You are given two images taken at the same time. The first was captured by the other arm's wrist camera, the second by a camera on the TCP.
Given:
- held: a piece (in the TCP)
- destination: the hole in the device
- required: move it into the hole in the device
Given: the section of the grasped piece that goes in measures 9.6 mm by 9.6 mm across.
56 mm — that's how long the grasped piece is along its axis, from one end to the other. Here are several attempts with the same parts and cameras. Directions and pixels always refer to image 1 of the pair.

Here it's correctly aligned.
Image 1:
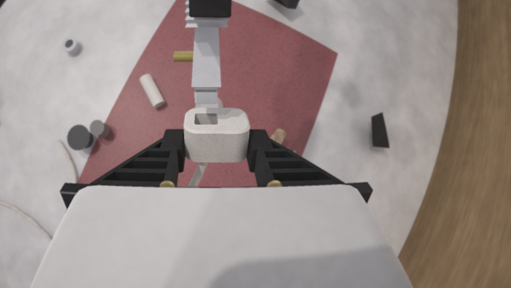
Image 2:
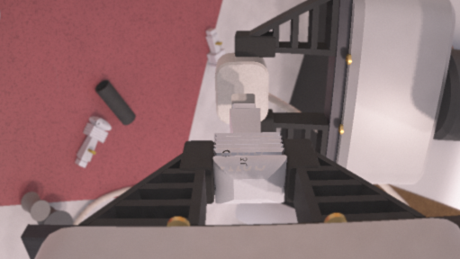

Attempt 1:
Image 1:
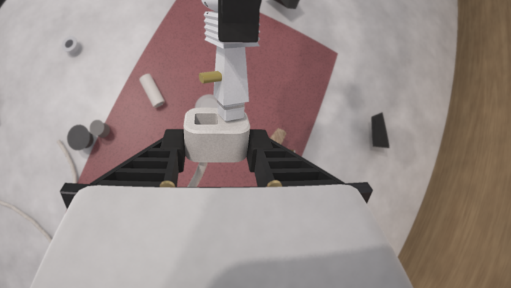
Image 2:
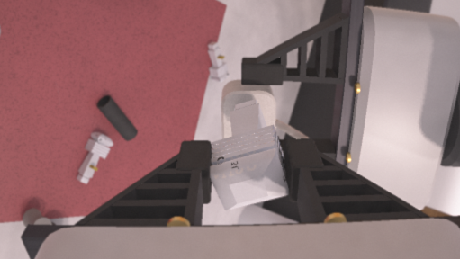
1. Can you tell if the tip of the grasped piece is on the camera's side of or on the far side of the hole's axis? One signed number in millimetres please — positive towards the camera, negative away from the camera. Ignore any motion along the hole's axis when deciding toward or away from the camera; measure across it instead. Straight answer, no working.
-1
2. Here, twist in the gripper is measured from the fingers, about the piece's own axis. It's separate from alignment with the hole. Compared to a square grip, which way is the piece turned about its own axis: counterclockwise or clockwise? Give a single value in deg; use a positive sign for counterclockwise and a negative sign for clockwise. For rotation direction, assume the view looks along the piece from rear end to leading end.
18
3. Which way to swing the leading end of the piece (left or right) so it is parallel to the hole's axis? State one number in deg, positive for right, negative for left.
-3
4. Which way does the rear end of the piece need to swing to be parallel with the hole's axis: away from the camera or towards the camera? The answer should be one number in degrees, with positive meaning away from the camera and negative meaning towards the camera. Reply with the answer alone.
-2
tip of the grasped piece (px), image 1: (230, 115)
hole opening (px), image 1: (206, 118)
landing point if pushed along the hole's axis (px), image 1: (230, 118)
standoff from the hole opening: 1 mm

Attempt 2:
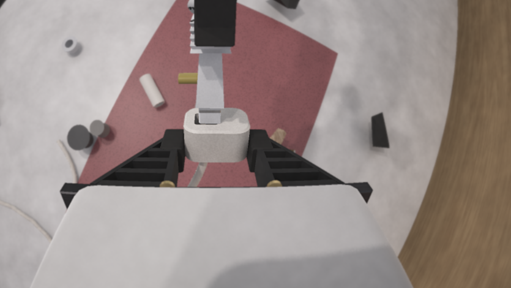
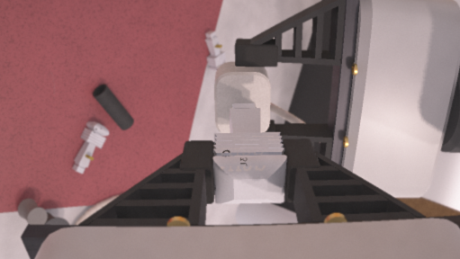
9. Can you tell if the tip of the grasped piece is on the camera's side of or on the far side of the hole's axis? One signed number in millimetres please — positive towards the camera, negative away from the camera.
0
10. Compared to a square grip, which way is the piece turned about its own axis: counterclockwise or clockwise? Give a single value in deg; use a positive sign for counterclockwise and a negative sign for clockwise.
0
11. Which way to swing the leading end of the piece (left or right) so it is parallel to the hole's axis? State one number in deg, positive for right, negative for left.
0
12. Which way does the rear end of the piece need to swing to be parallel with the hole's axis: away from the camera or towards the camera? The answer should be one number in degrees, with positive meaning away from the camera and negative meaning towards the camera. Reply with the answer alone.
0
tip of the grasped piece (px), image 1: (209, 118)
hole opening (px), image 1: (206, 118)
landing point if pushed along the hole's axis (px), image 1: (209, 118)
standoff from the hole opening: 0 mm

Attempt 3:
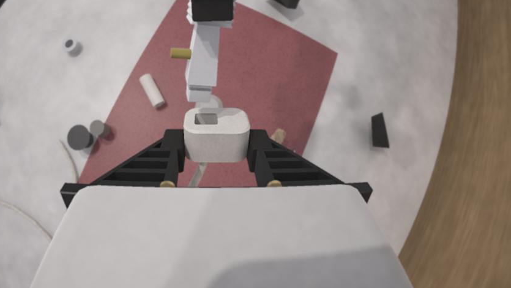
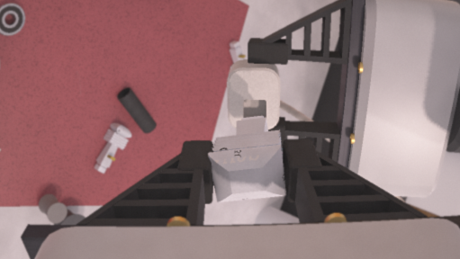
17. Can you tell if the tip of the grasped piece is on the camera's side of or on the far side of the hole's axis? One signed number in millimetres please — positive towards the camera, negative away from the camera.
0
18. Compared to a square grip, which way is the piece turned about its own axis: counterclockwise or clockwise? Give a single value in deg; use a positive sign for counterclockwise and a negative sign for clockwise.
8
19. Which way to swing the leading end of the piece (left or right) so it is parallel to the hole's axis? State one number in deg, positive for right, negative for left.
7
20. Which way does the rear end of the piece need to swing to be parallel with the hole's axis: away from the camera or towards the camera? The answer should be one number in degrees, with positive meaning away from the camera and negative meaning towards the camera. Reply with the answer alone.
-1
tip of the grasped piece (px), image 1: (197, 97)
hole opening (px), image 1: (206, 118)
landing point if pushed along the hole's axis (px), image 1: (197, 118)
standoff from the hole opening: 10 mm

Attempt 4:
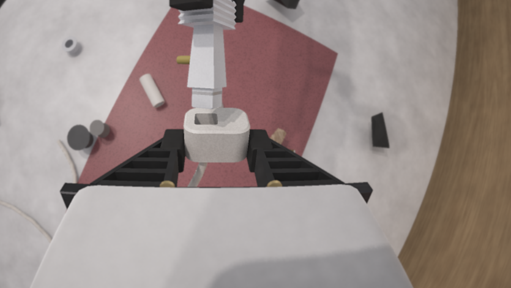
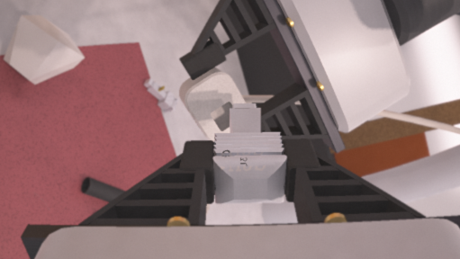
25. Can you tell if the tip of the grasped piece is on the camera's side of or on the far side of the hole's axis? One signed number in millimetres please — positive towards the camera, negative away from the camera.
7
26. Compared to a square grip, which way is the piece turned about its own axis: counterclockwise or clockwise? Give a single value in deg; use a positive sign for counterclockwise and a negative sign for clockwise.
0
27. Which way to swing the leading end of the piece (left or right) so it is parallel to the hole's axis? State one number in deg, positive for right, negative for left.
1
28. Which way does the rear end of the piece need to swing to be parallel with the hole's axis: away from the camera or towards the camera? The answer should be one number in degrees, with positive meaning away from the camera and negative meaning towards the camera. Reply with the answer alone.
-18
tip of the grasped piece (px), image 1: (206, 106)
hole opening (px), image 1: (206, 118)
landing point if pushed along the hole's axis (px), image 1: (206, 126)
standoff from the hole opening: 9 mm
